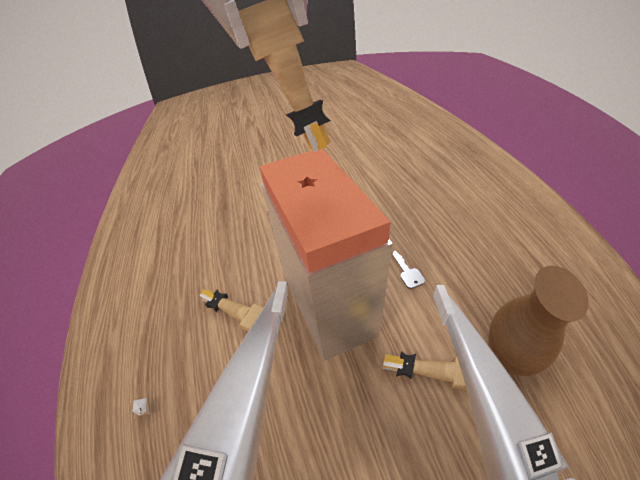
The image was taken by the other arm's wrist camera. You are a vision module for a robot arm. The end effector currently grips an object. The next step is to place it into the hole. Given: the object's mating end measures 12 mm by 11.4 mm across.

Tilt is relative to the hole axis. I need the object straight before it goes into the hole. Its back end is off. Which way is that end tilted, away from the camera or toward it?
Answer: Away from the camera.

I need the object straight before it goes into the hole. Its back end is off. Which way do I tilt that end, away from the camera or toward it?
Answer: Toward the camera.

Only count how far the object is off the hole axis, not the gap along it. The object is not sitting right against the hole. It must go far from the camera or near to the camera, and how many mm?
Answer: Far from the camera, by 9.4 mm.

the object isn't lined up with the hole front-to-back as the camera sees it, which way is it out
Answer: forward, toward the camera

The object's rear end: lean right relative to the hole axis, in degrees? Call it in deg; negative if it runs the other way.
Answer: -15

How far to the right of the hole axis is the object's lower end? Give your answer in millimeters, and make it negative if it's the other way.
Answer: 9.8

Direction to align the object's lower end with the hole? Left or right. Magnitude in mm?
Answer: left, 9.8 mm
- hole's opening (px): (307, 182)
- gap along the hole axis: 28.6 mm
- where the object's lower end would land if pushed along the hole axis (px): (324, 189)
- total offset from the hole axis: 13.6 mm
